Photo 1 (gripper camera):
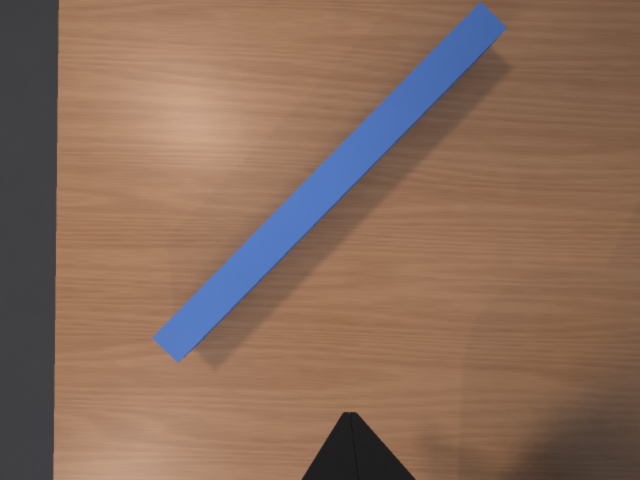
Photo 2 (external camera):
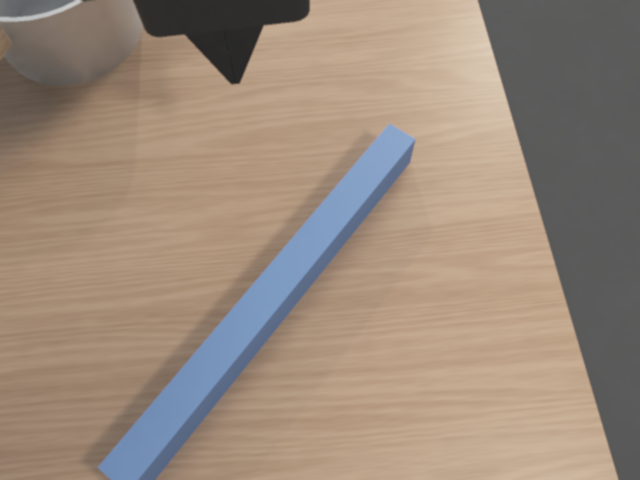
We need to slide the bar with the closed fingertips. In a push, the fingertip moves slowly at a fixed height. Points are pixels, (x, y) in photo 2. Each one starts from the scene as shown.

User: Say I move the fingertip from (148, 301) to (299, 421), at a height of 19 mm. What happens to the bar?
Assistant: It slides, and turns counterclockwise by about 30° (seen from above).

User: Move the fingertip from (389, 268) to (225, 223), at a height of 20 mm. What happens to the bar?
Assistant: It slides, and turns counterclockwise by about 30° (seen from above).

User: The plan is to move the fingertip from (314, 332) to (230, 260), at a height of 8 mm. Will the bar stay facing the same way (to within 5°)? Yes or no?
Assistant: No

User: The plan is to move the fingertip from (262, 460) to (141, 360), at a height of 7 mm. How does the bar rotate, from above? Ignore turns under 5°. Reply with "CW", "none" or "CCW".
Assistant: CW

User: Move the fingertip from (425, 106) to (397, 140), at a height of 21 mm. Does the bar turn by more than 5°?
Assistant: No.
